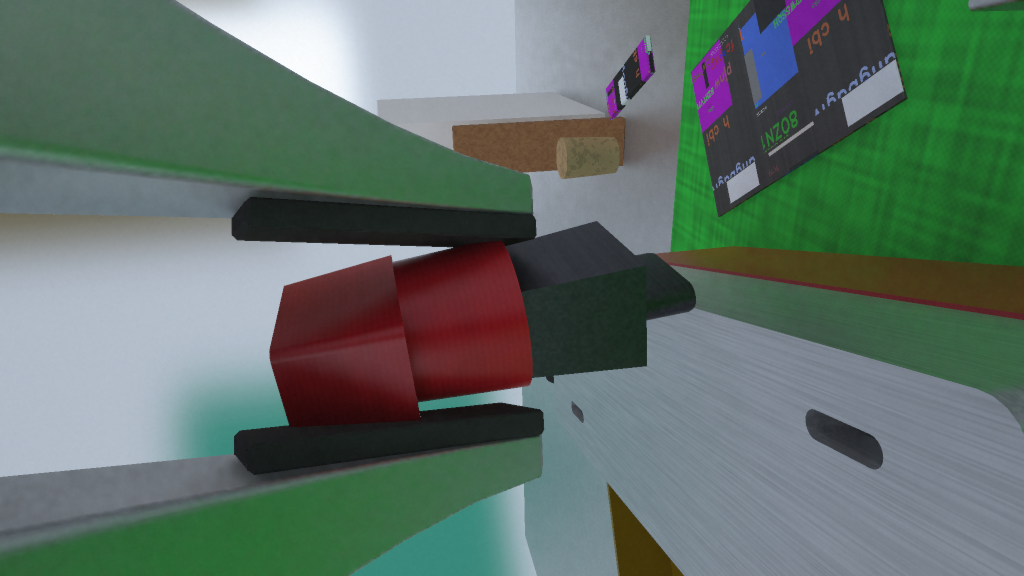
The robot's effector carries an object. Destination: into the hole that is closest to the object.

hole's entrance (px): [841, 437]
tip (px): [671, 279]
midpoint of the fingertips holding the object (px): [519, 324]
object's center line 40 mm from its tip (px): [301, 350]
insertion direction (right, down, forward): [0.98, -0.10, 0.18]
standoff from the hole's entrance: 1.6 cm
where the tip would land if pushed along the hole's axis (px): [799, 266]
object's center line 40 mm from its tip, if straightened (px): [296, 318]

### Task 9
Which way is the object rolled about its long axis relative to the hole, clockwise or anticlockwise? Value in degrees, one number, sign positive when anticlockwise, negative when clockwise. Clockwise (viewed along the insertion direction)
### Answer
-18

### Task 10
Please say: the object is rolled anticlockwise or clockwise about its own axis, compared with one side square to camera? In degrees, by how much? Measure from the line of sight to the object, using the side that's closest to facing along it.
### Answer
clockwise, 28°

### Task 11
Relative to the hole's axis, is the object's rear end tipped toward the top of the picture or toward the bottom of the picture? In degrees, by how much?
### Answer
down, 5°

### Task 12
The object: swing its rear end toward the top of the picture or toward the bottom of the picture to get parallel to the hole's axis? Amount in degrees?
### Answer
up, 5°

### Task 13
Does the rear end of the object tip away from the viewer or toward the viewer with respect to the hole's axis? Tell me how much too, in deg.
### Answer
away, 1°

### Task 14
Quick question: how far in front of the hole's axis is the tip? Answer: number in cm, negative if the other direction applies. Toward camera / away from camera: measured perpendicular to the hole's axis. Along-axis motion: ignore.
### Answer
-0.1

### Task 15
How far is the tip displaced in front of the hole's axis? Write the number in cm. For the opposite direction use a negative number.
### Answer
-0.1

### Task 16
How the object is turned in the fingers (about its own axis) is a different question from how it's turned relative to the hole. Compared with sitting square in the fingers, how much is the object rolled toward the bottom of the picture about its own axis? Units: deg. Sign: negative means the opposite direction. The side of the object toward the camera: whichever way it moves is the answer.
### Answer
28
